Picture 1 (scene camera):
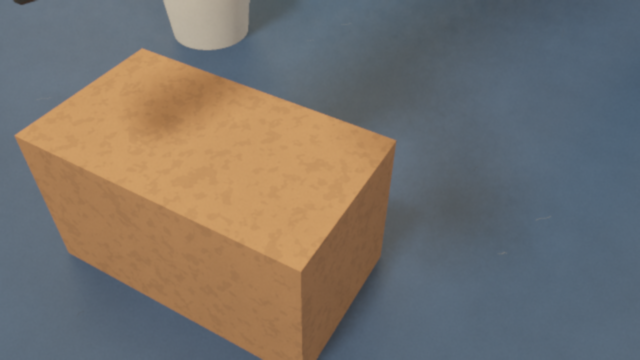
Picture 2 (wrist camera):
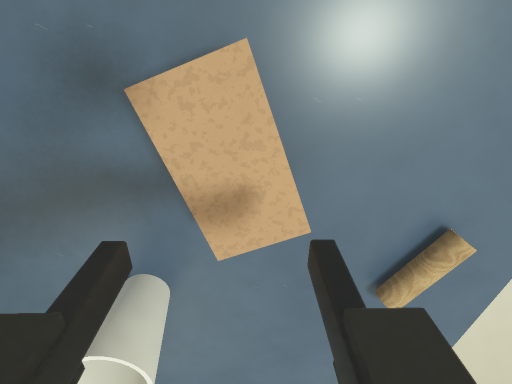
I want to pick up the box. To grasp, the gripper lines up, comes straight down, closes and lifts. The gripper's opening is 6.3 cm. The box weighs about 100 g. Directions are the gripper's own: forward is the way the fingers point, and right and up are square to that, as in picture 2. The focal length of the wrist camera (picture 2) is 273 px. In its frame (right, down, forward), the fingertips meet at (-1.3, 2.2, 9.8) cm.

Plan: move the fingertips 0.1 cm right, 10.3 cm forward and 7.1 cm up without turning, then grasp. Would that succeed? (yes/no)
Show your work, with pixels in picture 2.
Open fingertips: (177, 40) and (286, 41)
Their height above the table: 1.8 cm
Way in: clear.
The fingers overlap it by 4.4 cm from their tips.
They meet a corner or a slope.
That's too steep for friction to hold.
Answer: no
